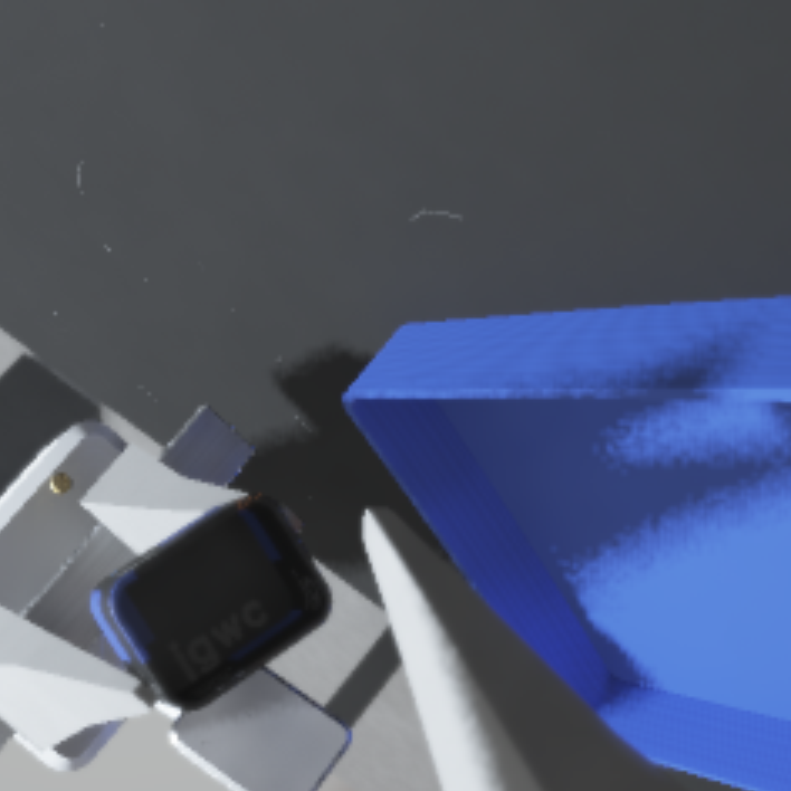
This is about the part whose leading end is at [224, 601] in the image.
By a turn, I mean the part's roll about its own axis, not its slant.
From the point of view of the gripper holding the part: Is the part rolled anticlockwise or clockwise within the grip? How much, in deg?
Anticlockwise, 16 degrees
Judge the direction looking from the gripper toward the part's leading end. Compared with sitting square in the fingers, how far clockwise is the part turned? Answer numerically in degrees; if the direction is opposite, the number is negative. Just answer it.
-16
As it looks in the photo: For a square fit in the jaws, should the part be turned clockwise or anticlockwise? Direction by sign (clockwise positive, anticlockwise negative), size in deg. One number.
-16
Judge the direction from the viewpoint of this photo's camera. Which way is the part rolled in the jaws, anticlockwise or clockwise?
Clockwise
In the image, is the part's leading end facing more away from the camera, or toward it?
Toward
